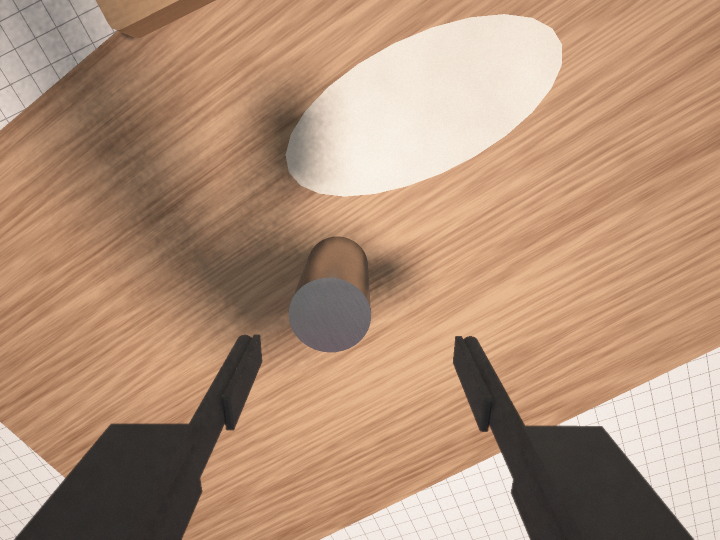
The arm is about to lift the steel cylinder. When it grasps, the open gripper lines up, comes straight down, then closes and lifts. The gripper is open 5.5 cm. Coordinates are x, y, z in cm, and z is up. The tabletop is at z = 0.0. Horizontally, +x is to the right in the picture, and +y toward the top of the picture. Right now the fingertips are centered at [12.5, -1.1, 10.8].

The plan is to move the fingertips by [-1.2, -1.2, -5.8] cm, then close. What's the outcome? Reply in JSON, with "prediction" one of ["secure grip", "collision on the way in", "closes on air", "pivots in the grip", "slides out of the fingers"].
{"prediction": "secure grip"}

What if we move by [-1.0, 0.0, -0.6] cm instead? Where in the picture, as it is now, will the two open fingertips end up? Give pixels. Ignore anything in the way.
[233, 338] and [416, 339]

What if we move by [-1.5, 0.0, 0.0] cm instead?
[207, 347] and [399, 349]

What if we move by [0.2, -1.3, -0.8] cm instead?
[276, 371] and [450, 372]

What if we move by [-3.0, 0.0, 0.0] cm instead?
[155, 348] and [347, 349]
